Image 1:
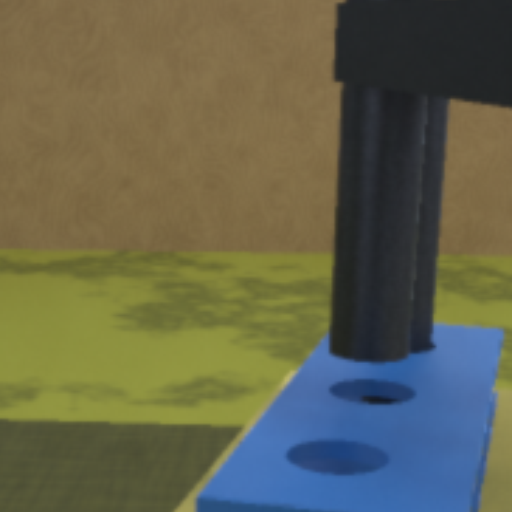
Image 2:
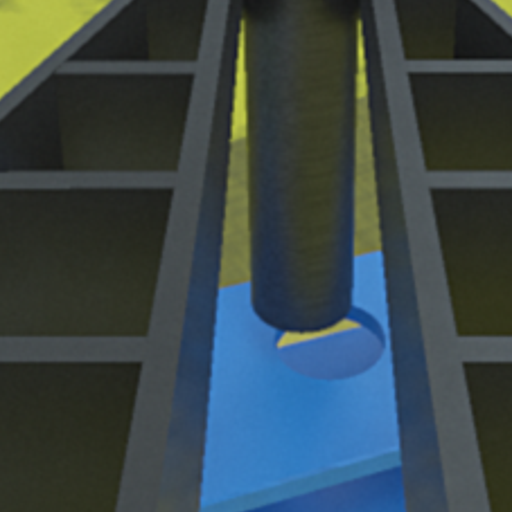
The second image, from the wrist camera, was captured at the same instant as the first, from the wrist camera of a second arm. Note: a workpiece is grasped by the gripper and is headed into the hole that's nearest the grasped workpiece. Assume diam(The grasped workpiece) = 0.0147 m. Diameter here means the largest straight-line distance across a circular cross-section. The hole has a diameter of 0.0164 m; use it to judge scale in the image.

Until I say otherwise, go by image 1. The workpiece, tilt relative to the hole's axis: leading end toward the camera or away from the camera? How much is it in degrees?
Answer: toward, 1°
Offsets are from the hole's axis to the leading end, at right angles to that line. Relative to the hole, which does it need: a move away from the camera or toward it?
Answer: away
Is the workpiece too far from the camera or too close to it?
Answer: Too close to the camera, by 3.9 mm.
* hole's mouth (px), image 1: [372, 391]
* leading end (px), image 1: [368, 352]
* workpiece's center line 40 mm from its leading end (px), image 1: [382, 123]
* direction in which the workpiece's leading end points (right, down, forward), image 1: [-0.05, 0.94, 0.34]
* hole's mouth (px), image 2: [329, 339]
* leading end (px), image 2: [301, 298]
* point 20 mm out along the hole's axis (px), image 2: [329, 229]
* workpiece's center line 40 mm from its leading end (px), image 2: [301, 54]
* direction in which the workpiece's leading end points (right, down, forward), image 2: [0.01, 0.90, 0.44]
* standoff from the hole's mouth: 8.4 mm
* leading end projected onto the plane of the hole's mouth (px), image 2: [302, 343]
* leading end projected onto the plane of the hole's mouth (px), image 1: [366, 396]
